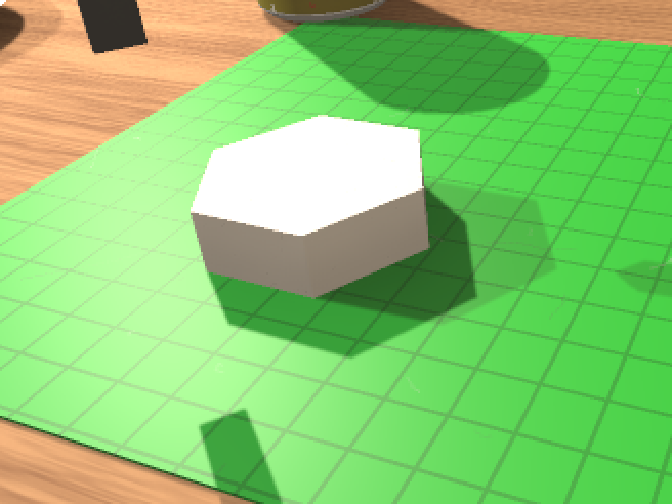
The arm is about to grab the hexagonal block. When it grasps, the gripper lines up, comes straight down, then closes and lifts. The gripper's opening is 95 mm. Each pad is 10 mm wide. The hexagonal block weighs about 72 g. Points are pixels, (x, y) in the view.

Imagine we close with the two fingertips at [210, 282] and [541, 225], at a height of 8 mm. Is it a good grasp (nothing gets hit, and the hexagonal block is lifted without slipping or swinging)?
No
